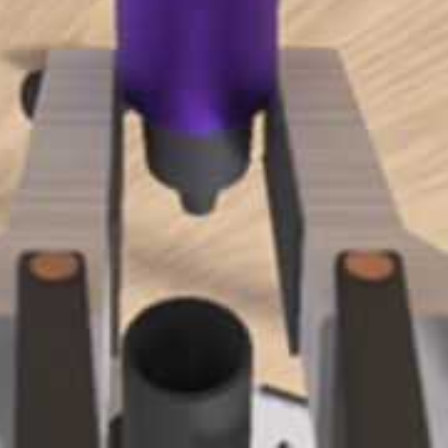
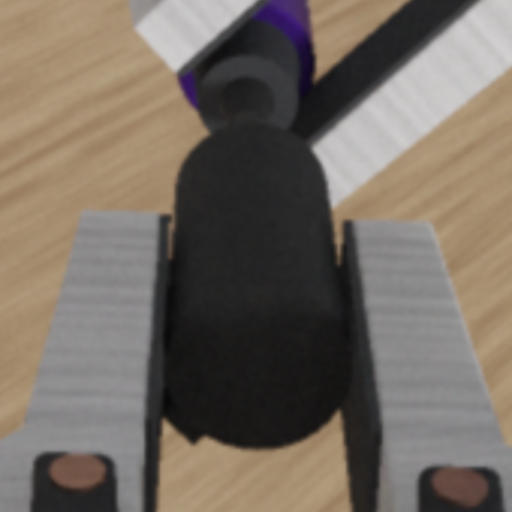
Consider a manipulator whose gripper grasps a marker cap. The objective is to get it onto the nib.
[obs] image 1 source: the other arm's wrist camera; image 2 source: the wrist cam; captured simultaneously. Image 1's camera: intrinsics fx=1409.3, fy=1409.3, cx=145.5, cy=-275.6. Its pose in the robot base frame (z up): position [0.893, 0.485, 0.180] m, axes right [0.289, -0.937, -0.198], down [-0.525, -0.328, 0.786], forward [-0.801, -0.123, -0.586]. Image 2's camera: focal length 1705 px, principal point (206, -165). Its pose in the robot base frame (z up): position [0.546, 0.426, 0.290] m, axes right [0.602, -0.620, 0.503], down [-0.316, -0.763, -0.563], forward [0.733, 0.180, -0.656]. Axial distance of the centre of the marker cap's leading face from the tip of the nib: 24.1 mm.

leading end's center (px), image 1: (187, 345)
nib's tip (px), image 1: (198, 204)
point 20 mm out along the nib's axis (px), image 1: (199, 313)
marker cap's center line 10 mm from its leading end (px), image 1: (187, 396)
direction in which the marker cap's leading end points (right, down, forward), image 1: [-0.02, -0.92, -0.39]
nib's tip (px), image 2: (247, 127)
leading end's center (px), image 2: (251, 192)
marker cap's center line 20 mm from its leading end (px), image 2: (255, 274)
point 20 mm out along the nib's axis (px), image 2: (249, 196)
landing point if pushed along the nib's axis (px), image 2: (249, 109)
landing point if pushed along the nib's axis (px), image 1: (185, 214)
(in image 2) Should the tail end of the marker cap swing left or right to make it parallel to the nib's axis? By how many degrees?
0°
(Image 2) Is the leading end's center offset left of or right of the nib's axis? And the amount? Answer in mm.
0 mm
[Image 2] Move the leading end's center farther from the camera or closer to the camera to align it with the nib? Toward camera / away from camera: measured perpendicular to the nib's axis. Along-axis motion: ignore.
farther
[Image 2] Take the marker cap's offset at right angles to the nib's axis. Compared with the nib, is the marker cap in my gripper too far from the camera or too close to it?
It's too close to the camera.
